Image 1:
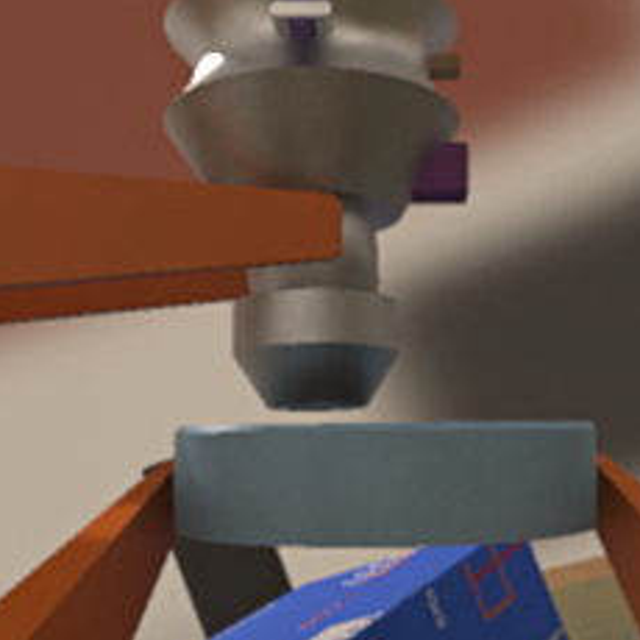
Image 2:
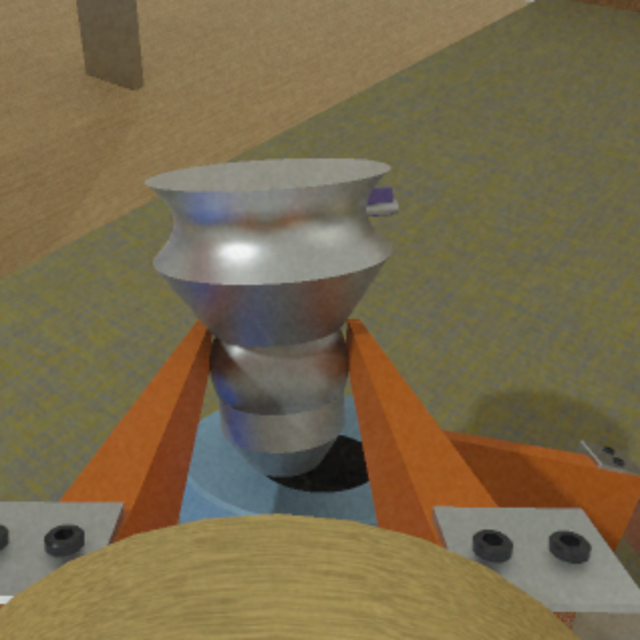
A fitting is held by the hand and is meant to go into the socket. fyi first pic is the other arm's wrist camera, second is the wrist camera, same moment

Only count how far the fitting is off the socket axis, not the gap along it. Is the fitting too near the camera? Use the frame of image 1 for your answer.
No

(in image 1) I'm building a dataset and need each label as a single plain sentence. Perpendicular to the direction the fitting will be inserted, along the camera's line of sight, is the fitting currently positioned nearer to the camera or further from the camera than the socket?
It is positioned further from the camera.

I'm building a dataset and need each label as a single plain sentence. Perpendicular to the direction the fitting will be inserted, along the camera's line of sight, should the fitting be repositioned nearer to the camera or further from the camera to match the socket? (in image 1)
It should be repositioned nearer to the camera.

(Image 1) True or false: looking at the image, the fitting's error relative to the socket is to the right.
False

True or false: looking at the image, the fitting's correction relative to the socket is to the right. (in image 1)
True

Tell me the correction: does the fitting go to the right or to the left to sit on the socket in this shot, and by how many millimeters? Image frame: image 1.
To the right, 4.8 millimeters

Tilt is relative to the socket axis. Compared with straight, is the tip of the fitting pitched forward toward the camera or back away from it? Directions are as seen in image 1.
The tip is pitched forward toward the camera.
